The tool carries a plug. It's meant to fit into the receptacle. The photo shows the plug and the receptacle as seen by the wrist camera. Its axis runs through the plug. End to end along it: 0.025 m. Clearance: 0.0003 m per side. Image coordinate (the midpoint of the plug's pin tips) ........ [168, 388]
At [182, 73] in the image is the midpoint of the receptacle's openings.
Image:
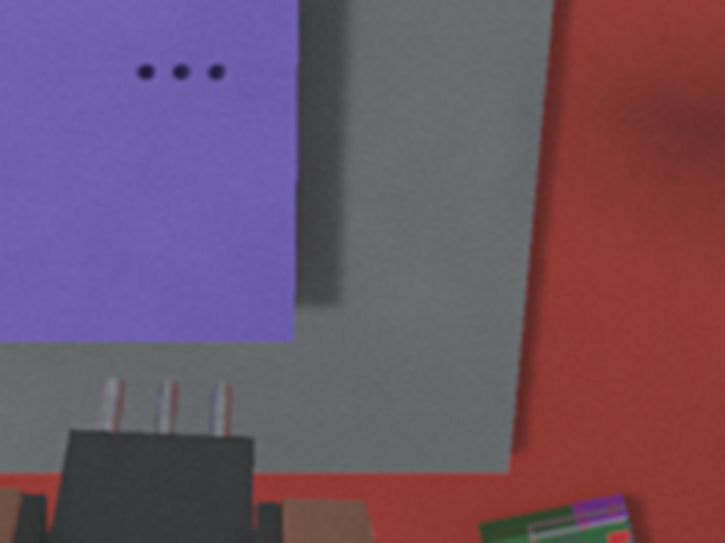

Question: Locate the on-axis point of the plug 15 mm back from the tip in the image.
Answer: [155, 514]
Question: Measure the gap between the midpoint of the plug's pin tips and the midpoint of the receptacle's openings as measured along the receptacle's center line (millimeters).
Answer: 63 mm
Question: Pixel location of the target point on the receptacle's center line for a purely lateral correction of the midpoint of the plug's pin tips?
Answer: [144, 406]
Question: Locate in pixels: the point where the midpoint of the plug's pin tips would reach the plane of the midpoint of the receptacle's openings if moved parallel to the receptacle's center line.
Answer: [198, 59]
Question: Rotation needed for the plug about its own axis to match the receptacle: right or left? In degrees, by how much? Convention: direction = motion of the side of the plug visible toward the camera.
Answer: left, 3°
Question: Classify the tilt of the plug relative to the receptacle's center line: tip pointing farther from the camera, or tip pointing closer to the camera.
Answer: farther
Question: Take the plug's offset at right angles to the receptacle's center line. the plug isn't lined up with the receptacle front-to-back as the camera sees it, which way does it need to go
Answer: back, away from the camera
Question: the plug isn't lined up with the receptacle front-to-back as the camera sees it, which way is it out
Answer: forward, toward the camera
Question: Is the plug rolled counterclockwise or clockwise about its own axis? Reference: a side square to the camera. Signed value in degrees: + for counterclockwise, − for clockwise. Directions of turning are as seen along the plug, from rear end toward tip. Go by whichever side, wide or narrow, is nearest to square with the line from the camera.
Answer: 3
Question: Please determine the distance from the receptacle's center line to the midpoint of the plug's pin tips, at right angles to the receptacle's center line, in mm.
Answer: 3 mm
